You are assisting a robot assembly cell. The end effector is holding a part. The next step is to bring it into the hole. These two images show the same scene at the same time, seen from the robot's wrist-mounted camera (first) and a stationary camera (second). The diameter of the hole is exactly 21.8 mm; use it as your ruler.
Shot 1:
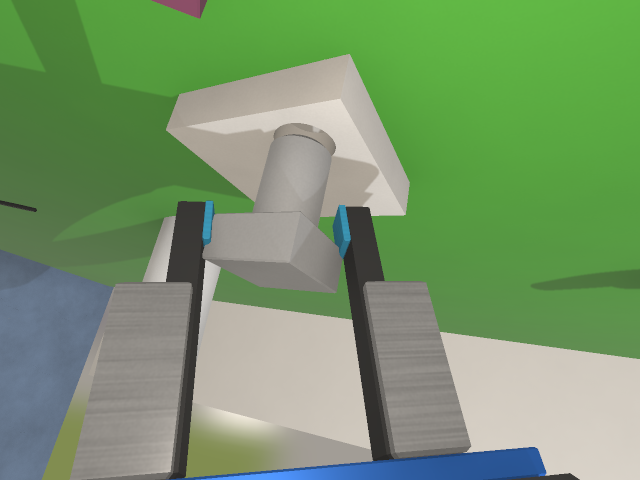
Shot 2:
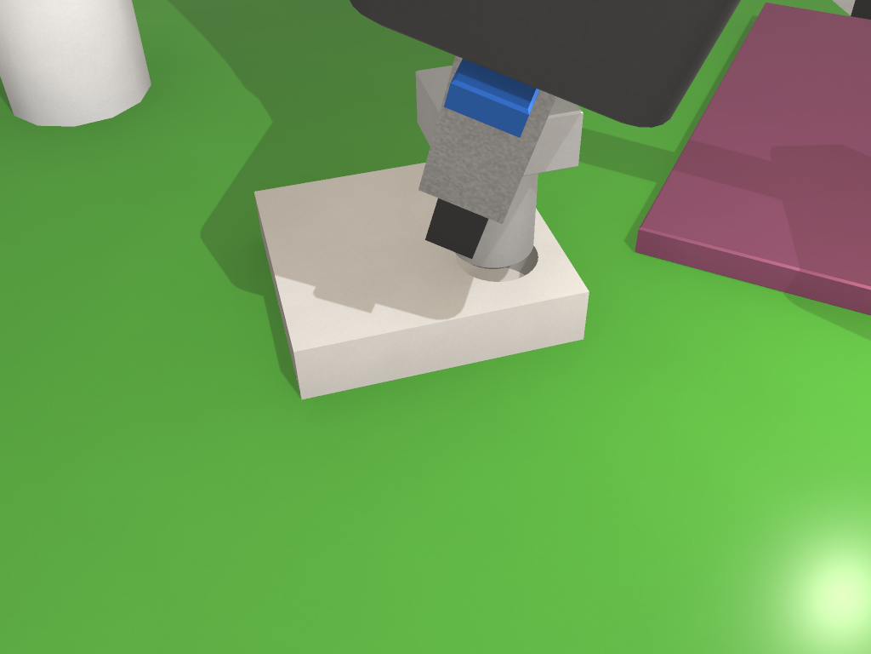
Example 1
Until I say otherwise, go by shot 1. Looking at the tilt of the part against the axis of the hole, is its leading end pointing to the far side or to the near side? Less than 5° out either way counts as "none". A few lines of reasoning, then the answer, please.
Leading end at (302, 149)
30 mm back along its center line: (283, 229)
If it were straight, that would be at (283, 229)
The difference has a component of 0.1 px to the far side
At about 1.06 px/mm, that's 0.1 / 1.06 = 0.1 mm
Its back end leans asin(0.1 / 30) = 0° that way
So: none
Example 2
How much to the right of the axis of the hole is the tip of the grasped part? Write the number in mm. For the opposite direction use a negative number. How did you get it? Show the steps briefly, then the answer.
Leading end at (302, 149), hole at (304, 143)
Gap along the axis ≈ 1.8 mm
Pushed straight in, it lands at (303, 145)
Its miss has a component of 1.1 px left
Scale that way ≈ 2.91 px/mm
Offset = 1.1 / 2.91 = 0.4 mm
So: -0.4
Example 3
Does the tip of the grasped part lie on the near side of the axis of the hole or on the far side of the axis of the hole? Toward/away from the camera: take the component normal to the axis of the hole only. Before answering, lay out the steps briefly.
Shot 1: leading end at (302, 149), hole at (304, 143)
Shot 2: leading end at (492, 248), hole at (496, 255)
Let g be the gap along the axis, d the offset away from shot 1's camera, and s the offset to the right in shot 1
s ≈ -0.4 mm
In shot 1 it looks 2.3 mm out along the axis: 0.84 g + 0.54 d = 2.3
In shot 2 it looks -1.3 mm across the axis (right is positive): -0.96 d - 0.27 s = -1.3
Solving: g = 1.8 mm, d = 1.5 mm
So: far side
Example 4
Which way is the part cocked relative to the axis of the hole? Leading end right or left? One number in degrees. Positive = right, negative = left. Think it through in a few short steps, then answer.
Leading end at (302, 149)
30 mm back along its center line: (283, 229)
If it were straight, that would be at (283, 229)
The difference has a component of 0.0 px right
At about 3.14 px/mm, that's 0.0 / 3.14 = 0.0 mm
Its back end leans asin(0.0 / 30) = 0° that way
So: 0
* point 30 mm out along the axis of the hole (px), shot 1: (285, 222)
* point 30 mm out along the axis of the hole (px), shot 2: (500, 157)
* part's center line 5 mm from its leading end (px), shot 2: (492, 232)
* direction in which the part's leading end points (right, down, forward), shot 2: [0.02, 0.74, 0.67]
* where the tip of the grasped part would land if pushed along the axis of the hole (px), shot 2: (492, 253)
